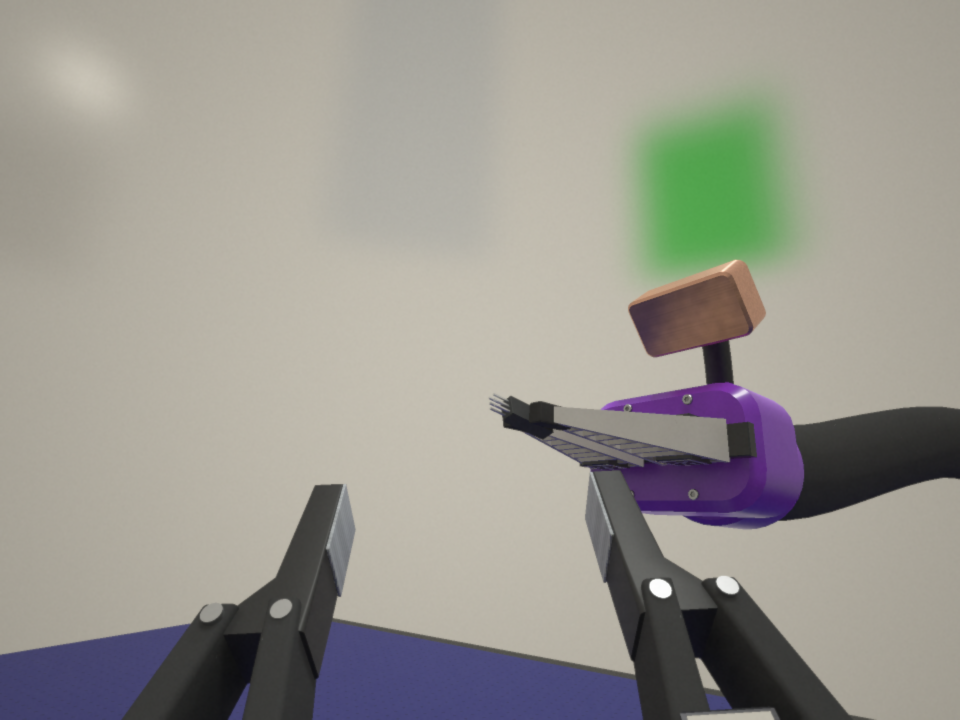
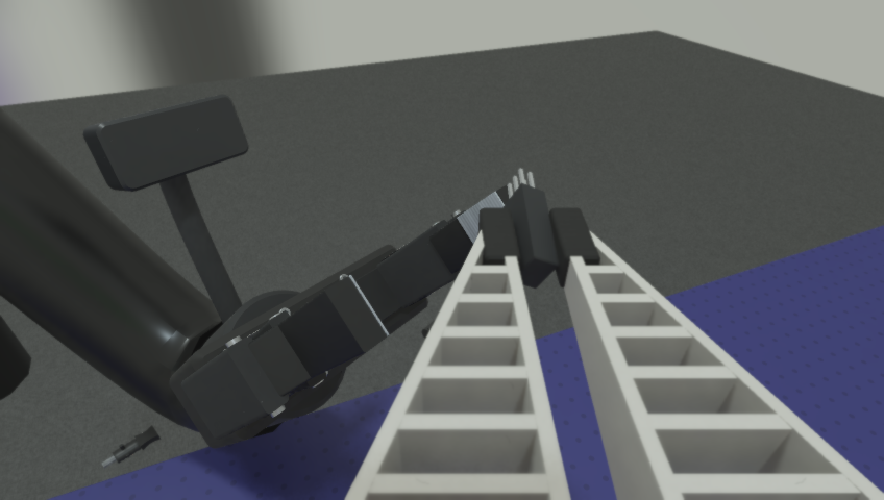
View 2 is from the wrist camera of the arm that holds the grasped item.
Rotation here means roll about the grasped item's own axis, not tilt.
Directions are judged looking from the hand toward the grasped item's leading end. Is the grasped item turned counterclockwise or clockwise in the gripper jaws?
clockwise
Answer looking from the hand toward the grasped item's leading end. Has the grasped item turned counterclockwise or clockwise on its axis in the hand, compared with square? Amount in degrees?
25 deg clockwise
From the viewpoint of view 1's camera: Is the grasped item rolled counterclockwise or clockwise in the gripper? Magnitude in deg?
25 deg counterclockwise
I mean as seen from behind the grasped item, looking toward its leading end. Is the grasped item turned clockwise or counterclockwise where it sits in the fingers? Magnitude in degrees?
25 deg clockwise
